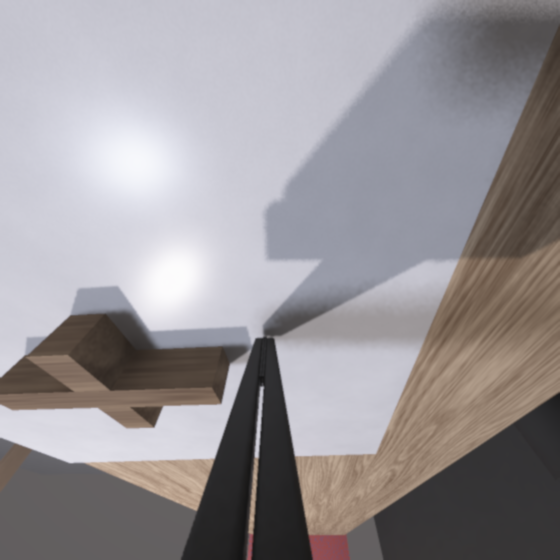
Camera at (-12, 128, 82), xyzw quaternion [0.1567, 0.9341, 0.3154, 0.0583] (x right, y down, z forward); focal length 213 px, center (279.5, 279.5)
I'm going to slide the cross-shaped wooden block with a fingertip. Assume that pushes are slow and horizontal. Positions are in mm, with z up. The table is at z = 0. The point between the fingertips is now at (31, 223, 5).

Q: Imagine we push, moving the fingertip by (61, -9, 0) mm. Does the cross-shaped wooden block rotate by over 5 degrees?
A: No

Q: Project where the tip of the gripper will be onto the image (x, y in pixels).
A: (168, 352)
